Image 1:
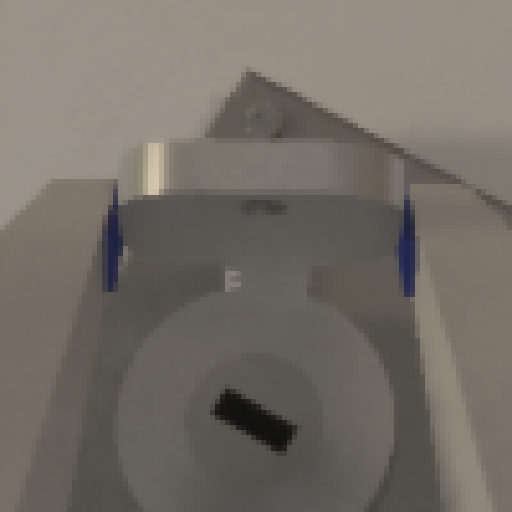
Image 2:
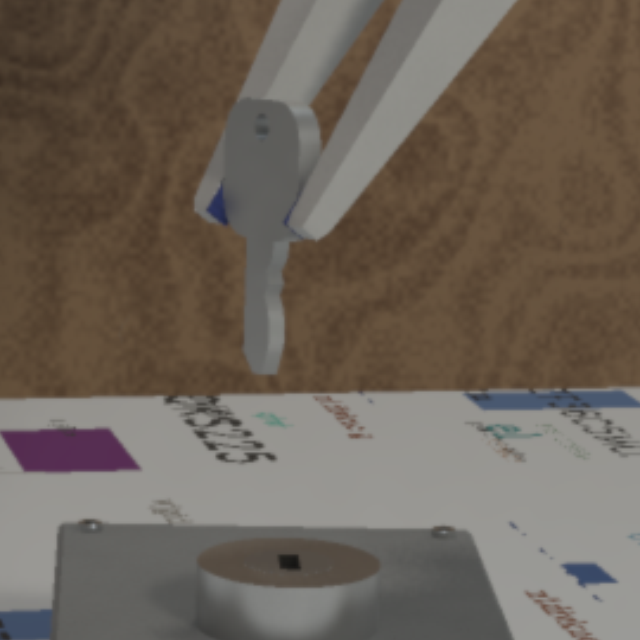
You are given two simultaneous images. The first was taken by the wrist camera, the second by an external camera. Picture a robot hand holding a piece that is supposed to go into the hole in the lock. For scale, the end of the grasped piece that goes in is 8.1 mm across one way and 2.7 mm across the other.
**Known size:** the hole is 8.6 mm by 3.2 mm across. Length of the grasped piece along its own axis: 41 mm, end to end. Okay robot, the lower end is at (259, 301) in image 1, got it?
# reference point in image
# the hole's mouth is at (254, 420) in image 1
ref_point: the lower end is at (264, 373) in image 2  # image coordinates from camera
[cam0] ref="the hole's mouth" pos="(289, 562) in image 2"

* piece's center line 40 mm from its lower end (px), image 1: (261, 171)
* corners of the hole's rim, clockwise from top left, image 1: (226, 386), (298, 428), (282, 455), (210, 413)
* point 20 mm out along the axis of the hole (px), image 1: (238, 372)
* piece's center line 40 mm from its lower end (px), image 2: (273, 108)
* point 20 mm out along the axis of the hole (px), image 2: (293, 436)
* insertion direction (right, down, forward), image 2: [-0.05, 0.96, 0.26]
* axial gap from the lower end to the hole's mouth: 29.7 mm
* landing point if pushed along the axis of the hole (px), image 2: (258, 561)
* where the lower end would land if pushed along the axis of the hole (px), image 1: (280, 382)

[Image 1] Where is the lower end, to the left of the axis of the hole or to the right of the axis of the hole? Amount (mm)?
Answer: right, 2.7 mm

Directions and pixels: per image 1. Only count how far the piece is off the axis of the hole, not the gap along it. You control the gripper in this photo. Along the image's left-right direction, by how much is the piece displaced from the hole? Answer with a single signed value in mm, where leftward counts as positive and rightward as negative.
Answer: -2.7 mm

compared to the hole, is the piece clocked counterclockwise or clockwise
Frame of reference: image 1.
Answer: counterclockwise

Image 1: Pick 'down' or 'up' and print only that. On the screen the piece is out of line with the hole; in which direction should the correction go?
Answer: down

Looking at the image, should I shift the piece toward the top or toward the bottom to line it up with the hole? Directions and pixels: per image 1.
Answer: Shift it toward the bottom of the image.

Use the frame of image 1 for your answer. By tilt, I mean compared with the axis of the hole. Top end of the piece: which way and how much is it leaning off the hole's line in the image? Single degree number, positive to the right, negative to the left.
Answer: 4°

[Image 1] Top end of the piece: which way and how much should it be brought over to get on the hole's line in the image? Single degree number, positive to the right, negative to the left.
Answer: -4°

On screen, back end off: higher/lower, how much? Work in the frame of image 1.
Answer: Lower, 3°

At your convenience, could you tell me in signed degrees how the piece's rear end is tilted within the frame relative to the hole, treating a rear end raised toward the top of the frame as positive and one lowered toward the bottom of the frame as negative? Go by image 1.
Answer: -3°

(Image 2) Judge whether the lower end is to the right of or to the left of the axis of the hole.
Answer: left
